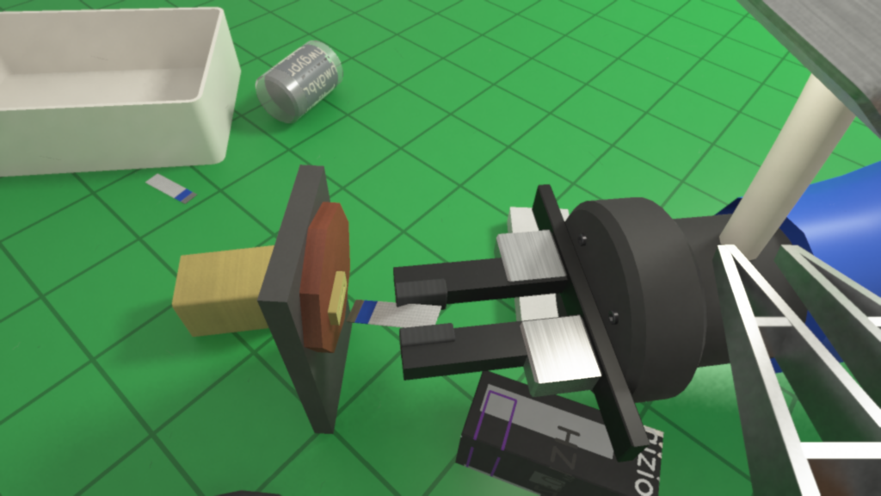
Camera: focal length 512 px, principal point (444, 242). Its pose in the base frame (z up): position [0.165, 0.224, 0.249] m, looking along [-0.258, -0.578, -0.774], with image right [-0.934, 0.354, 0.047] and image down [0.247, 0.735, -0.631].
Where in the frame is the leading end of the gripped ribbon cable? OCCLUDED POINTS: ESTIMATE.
(351, 310)

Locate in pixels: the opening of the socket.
(341, 298)

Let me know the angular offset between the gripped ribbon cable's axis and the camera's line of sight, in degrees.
55

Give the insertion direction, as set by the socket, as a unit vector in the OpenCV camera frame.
[-1.00, -0.06, -0.01]

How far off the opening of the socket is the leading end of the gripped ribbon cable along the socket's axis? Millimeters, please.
3 mm

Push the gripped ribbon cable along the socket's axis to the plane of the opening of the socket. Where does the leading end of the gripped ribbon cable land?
(343, 310)

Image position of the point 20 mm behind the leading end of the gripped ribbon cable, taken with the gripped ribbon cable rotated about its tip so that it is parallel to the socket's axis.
(402, 313)

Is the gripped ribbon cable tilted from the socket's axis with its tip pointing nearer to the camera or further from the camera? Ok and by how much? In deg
26° further

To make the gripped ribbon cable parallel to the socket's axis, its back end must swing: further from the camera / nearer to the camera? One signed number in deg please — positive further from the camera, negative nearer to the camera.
26

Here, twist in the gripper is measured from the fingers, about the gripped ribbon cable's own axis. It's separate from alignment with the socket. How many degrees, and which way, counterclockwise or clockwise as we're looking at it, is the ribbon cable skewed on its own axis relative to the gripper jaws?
7 degrees clockwise

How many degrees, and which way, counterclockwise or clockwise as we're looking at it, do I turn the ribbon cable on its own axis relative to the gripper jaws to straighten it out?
7 degrees counterclockwise

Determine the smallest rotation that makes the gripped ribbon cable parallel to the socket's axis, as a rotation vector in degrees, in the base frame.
[-8, -20, 15]

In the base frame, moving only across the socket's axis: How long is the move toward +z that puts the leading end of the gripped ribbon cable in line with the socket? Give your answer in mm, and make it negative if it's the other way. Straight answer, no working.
8

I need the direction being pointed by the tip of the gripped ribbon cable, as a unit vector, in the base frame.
[0.73, -0.58, -0.36]

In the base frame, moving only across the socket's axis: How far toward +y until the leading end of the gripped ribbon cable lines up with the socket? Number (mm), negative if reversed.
-1

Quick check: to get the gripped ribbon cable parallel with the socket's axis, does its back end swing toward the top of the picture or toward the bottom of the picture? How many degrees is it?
1° up

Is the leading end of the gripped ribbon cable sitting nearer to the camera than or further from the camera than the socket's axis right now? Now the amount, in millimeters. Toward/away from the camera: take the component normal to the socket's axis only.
6 mm further

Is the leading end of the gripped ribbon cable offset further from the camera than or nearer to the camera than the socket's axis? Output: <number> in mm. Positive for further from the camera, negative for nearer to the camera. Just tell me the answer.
6
